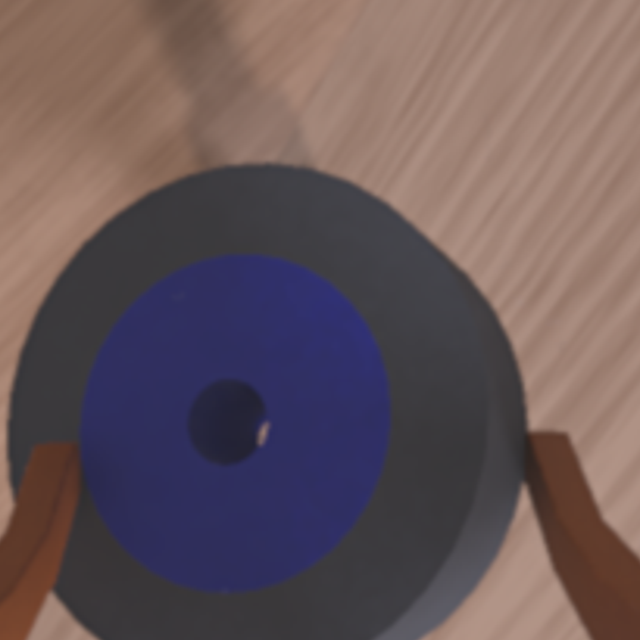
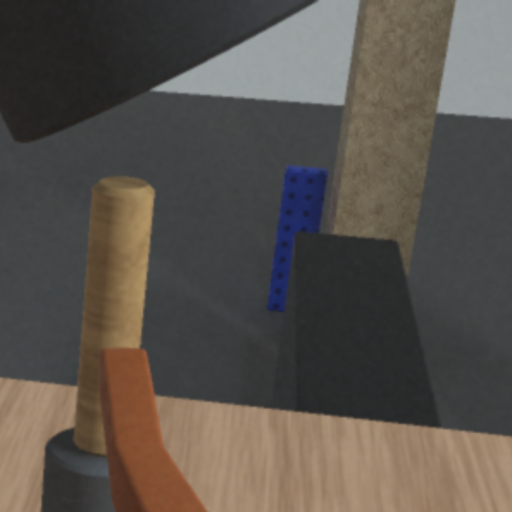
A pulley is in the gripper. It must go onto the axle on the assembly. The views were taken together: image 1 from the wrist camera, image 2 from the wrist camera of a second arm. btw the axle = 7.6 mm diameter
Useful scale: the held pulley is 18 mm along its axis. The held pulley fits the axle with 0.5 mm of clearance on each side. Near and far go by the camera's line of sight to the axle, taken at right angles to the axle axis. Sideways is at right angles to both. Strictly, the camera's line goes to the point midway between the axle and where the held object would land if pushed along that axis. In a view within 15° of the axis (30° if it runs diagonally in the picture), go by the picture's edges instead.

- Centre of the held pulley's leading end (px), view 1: [295, 442]
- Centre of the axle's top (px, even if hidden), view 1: [161, 462]
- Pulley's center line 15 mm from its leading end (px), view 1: [237, 425]
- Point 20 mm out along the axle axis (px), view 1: [125, 527]
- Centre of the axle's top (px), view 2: [124, 182]
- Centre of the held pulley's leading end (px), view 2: [192, 53]
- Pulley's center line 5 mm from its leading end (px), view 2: [175, 18]
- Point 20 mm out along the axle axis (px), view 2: [138, 16]
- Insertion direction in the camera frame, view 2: [-0.04, 0.91, 0.41]
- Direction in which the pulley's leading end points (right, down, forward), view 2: [0.46, 0.86, 0.21]
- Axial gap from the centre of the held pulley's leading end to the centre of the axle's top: 13.1 mm
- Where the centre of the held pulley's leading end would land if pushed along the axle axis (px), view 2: [182, 152]
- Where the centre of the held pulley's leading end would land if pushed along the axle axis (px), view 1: [305, 405]
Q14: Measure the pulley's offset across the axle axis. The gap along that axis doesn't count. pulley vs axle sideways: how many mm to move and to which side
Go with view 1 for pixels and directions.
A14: 13.5 mm, left
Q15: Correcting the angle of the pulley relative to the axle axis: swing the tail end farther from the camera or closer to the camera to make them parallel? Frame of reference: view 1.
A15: Farther
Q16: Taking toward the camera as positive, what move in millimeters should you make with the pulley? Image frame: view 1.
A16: -14.1 mm
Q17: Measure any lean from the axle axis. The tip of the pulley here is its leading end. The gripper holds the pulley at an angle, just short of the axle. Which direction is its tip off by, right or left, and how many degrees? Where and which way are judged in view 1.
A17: Right, 26 degrees
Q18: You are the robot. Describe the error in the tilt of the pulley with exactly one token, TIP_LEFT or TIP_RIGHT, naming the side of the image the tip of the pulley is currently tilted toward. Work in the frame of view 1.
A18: TIP_RIGHT
